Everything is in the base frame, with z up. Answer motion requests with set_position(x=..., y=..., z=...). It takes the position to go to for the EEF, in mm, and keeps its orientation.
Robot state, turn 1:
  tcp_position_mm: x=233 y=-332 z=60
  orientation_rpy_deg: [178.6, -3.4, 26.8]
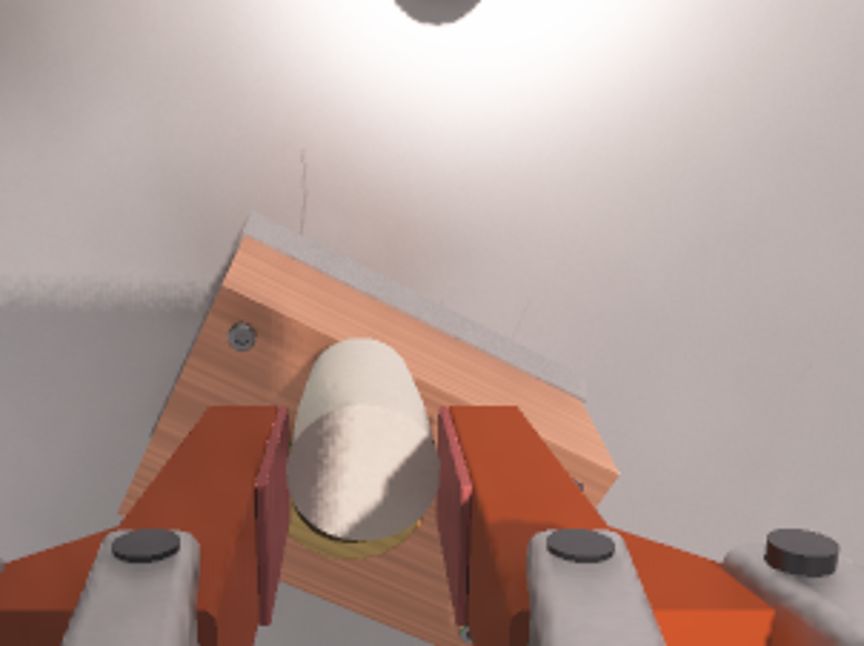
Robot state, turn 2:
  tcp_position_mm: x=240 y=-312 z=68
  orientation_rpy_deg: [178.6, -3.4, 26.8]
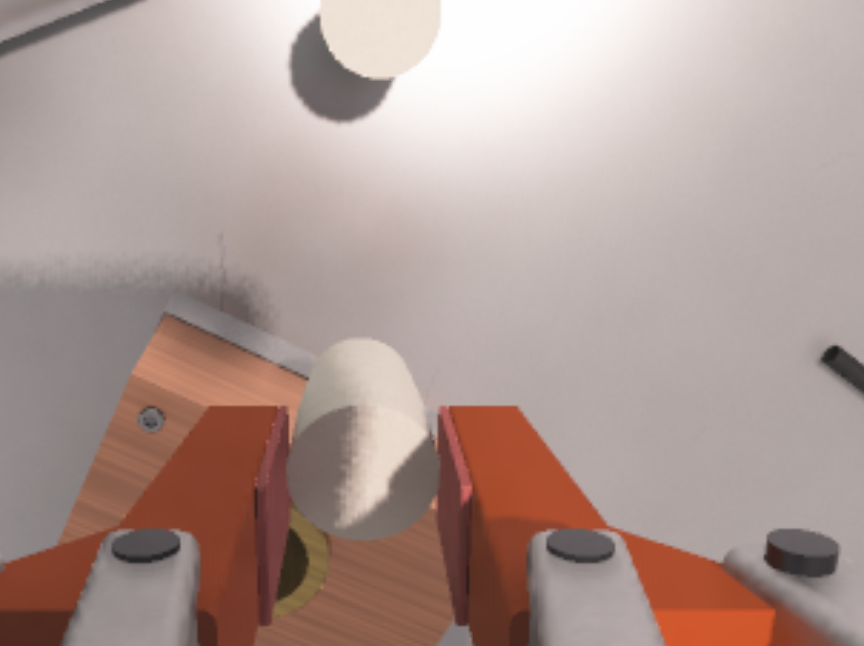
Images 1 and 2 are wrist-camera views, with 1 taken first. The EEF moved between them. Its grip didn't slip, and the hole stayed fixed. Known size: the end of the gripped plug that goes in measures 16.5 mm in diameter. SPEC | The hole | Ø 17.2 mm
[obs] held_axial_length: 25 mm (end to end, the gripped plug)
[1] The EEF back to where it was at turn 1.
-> set_position(x=233, y=-332, z=60)
